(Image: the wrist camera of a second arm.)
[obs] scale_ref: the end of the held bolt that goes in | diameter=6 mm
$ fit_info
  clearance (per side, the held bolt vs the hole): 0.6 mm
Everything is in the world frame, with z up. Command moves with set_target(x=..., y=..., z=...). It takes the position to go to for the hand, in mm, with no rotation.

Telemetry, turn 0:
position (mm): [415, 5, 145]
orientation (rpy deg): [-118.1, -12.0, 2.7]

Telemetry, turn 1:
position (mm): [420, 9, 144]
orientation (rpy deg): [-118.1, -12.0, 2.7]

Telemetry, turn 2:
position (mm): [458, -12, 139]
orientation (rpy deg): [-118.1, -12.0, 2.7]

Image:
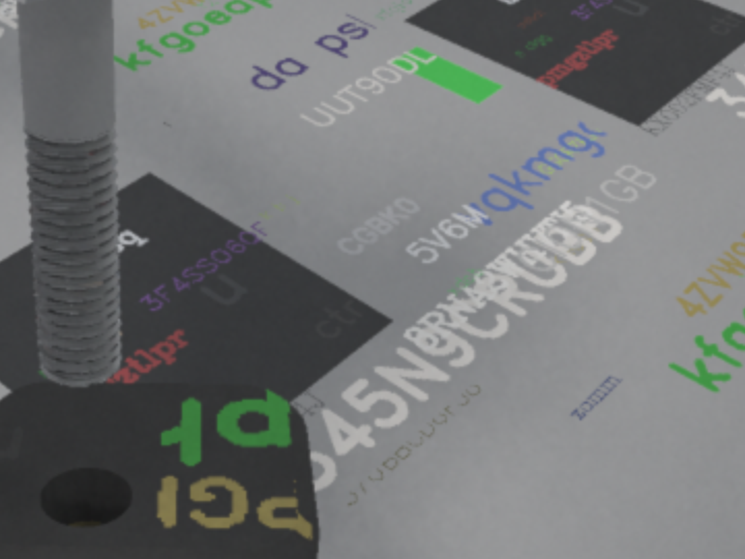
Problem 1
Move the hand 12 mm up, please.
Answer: set_target(x=458, y=-12, z=151)
